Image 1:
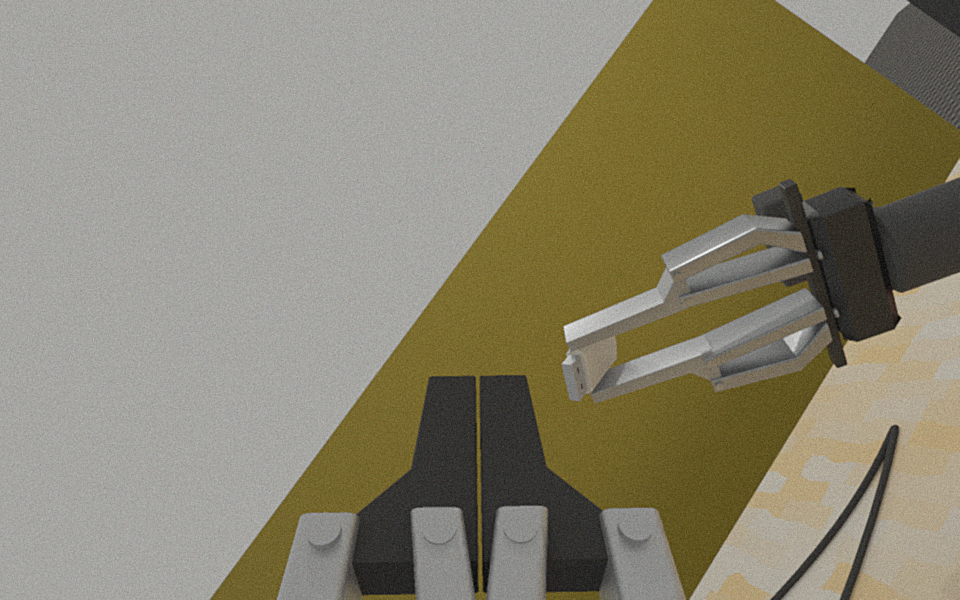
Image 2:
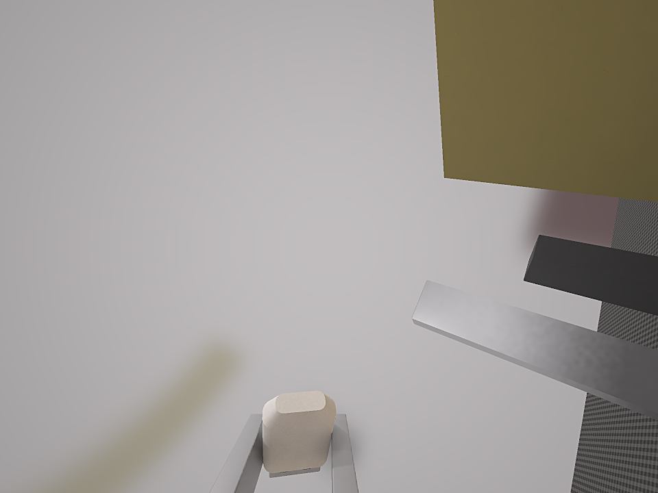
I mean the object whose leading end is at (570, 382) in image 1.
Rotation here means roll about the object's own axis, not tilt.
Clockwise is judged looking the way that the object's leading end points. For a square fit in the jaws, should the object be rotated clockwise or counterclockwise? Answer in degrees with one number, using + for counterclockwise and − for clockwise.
-8.8
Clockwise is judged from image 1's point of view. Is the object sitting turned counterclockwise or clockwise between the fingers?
Clockwise
